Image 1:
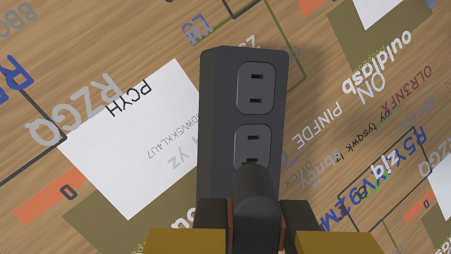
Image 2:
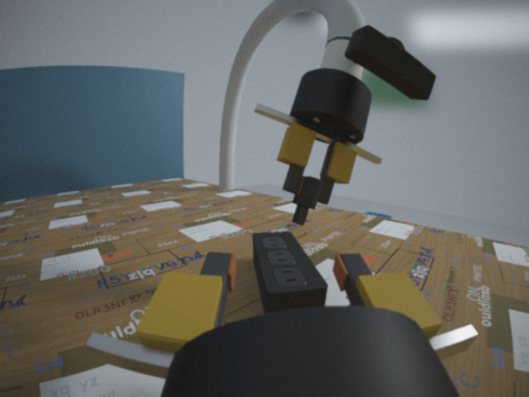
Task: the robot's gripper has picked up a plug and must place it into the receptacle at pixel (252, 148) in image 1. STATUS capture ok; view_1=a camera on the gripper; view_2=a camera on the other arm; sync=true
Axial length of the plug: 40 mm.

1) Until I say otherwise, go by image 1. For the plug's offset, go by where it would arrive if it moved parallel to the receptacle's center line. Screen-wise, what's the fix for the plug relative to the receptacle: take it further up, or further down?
Take it further up on the screen.
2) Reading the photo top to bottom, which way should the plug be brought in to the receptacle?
Toward the top
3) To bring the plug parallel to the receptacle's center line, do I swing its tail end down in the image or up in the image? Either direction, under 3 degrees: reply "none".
up
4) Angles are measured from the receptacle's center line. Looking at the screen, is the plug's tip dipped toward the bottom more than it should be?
No
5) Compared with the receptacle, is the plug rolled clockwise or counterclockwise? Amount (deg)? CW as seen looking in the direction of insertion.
3 degrees counterclockwise
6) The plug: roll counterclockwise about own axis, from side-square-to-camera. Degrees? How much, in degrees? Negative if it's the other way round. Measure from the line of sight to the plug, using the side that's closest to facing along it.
-10
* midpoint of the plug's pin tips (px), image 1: (247, 176)
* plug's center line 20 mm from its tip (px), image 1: (251, 201)
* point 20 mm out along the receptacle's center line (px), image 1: (270, 158)
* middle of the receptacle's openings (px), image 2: (280, 256)
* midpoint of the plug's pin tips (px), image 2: (297, 223)
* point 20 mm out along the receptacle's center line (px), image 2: (281, 234)
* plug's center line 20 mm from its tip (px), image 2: (304, 201)
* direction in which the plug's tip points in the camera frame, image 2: [-0.31, 0.95, -0.02]
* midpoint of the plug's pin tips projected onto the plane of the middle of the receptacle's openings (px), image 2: (295, 253)
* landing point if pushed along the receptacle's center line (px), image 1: (227, 160)
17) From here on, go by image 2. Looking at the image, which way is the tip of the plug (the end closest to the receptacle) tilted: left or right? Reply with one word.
left
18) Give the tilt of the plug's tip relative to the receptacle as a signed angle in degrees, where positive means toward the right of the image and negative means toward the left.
-16°
